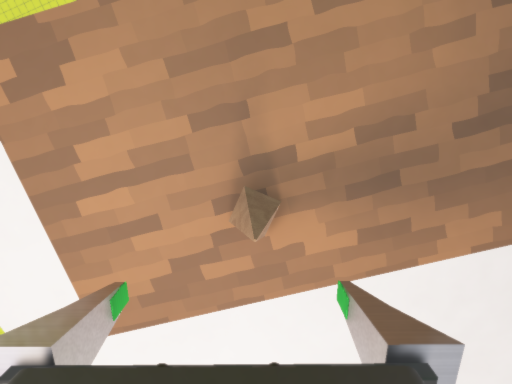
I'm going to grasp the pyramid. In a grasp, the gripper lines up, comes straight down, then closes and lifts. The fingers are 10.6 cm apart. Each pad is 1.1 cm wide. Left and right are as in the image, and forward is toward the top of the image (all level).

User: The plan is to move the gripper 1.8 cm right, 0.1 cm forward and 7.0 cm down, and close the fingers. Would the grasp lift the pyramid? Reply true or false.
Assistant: true

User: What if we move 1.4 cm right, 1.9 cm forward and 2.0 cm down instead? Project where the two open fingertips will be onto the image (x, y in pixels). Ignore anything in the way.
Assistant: [166, 239] and [353, 239]

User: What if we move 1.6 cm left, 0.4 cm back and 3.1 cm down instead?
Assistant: [126, 265] and [295, 264]

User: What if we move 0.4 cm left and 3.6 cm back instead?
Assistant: [128, 349] and [324, 347]

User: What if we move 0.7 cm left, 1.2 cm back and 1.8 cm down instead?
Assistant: [133, 289] and [314, 288]

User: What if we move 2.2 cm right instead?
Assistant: [171, 290] and [380, 289]

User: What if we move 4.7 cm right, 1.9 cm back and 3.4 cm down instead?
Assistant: [227, 284] and [389, 283]

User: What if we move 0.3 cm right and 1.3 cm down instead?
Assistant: [144, 276] and [335, 275]
